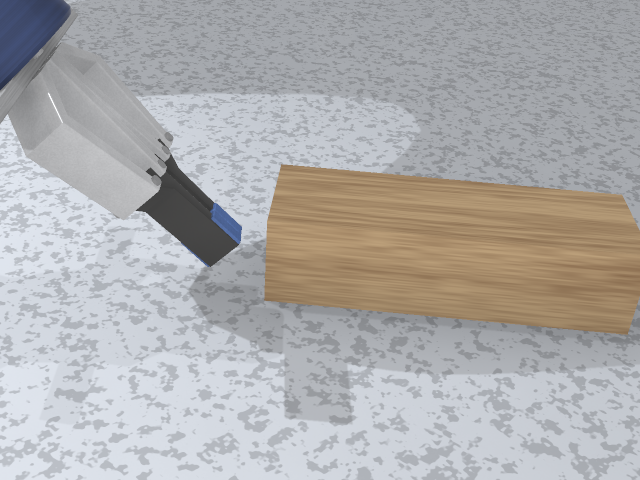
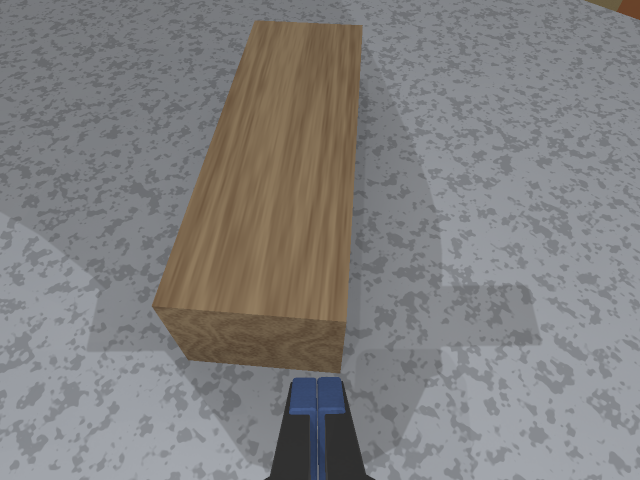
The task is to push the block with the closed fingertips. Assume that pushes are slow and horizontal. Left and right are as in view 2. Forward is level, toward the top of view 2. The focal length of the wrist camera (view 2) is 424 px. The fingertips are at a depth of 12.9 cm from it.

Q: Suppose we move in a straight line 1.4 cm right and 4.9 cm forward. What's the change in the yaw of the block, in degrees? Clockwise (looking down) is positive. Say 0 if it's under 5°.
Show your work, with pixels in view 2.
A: The push goes from [317, 409] to [354, 272].
In view 2, it goes mostly up.
The center of mass is at [289, 165].
The push's line passes right of the center of mass.
Pushing up, right of the center of mass, turns it counterclockwise.
Answer: -10

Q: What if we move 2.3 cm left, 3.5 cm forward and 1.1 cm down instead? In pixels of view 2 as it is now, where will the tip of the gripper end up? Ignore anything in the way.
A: [257, 319]
